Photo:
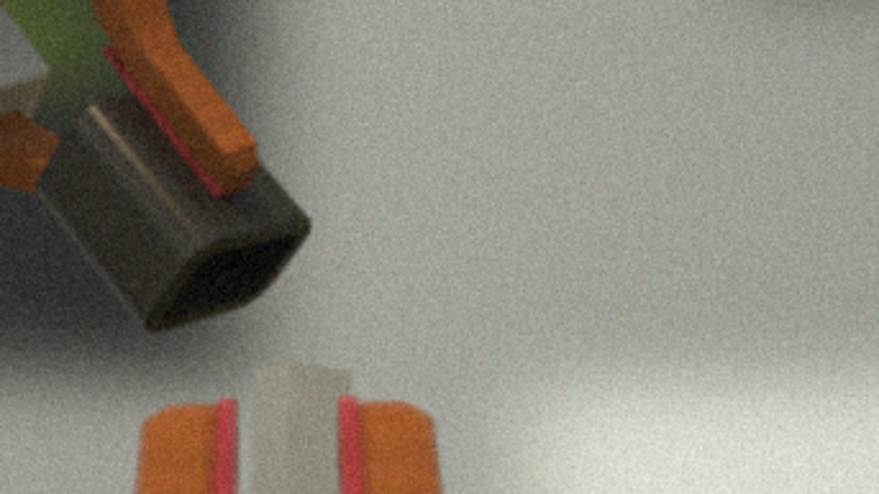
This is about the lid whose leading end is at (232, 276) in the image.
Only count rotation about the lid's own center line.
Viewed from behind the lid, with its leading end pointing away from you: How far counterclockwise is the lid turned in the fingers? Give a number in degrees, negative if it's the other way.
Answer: 13.8

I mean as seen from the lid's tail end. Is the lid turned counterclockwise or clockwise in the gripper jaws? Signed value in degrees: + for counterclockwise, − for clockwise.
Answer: 13.8

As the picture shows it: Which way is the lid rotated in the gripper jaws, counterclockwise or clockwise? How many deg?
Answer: 13.8° clockwise

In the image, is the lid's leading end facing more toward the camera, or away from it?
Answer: toward
